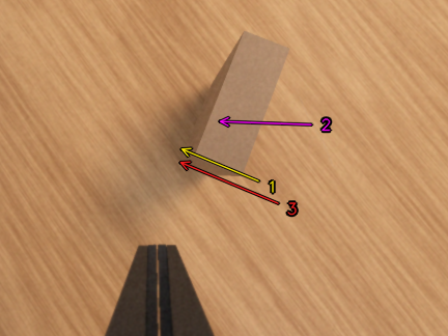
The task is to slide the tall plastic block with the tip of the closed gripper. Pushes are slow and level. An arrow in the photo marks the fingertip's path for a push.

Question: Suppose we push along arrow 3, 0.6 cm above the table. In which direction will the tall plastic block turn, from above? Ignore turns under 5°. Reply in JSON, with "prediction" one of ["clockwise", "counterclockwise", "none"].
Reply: {"prediction": "clockwise"}
